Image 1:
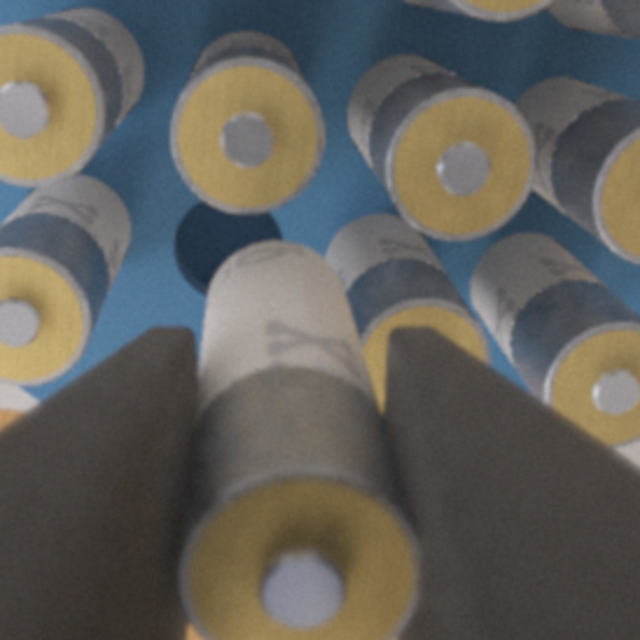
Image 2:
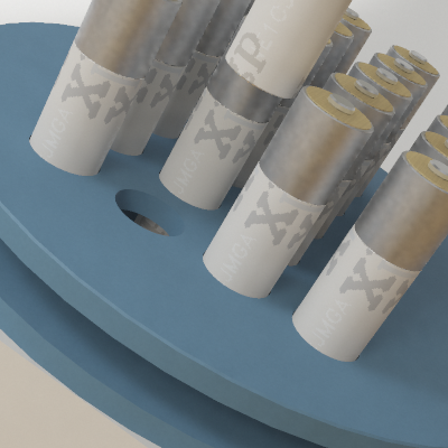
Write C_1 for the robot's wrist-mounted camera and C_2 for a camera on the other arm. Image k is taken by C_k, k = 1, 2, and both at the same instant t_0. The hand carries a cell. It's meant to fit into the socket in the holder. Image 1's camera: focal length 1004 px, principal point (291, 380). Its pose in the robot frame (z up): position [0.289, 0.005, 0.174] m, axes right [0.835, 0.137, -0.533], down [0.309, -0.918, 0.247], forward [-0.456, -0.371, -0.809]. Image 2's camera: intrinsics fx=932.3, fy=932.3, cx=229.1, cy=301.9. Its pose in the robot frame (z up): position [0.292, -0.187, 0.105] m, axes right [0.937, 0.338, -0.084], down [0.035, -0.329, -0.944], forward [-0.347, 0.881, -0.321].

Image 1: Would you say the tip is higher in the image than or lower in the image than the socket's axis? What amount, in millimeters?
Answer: 2.4 mm higher
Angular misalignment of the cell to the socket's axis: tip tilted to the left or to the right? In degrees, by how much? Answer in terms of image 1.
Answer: 0°
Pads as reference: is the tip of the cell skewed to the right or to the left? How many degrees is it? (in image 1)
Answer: 2° left
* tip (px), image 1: (276, 307)
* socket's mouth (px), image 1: (228, 248)
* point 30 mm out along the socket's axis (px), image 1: (224, 322)
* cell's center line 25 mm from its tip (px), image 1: (285, 405)
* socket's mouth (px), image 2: (150, 212)
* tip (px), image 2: (259, 77)
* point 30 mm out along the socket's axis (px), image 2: (223, 76)
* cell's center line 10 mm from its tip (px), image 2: (288, 27)
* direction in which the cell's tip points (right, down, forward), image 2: [-0.47, 0.75, 0.46]
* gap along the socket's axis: 32.5 mm
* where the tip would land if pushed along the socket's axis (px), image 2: (178, 223)
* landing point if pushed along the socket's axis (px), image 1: (269, 230)
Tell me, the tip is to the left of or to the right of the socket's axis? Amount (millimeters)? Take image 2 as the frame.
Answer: 5.7 mm right
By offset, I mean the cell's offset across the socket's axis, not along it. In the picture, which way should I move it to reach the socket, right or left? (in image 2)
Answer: left
